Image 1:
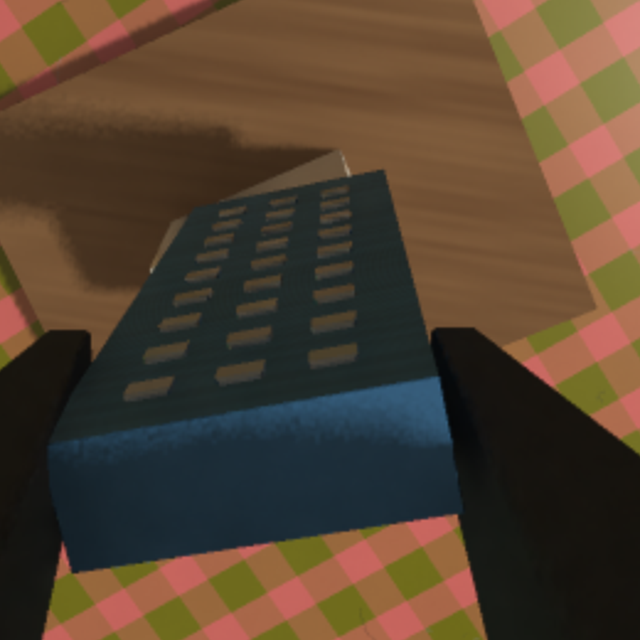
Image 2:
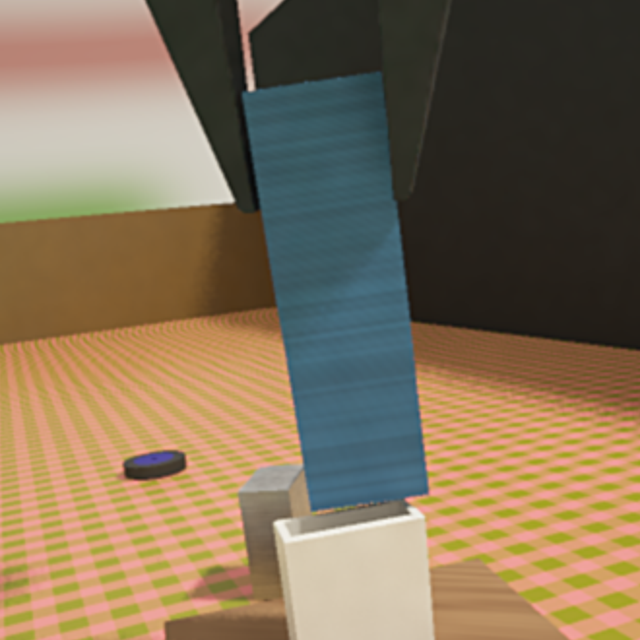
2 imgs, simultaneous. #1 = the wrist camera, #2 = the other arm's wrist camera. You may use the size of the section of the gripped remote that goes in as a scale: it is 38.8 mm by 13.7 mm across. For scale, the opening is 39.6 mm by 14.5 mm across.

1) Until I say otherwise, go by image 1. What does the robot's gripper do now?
Swing the gripped remote's tail end 2.4° to the right, pivoting on its tip. Roll it 11.7° anticlockwise, as seen from its tail end. Shift the gripped remote 0.0055 m to the left and 0.0112 m toward the bottom of the picture. Then push it straight in.
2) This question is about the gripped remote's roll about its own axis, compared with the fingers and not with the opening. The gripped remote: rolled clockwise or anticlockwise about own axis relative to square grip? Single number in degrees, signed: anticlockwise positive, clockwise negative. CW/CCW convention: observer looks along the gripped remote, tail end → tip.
11.6
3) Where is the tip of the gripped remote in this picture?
(295, 221)
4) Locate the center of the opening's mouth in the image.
(267, 270)
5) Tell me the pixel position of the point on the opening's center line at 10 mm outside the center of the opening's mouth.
(266, 283)
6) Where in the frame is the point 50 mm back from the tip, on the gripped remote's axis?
(283, 283)
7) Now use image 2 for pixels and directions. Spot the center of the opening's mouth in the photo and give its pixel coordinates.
(347, 518)
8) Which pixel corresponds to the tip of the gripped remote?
(369, 497)
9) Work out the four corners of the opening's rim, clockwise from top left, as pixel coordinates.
(283, 522), (399, 501), (413, 514), (291, 537)
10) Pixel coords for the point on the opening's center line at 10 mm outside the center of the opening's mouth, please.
(344, 488)
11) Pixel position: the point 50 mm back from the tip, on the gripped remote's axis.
(347, 345)
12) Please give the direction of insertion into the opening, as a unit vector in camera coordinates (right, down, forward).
[0.10, 0.94, 0.32]
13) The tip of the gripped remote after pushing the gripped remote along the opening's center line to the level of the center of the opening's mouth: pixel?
(369, 506)
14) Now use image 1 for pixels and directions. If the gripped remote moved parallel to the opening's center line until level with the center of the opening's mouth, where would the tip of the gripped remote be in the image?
(295, 218)
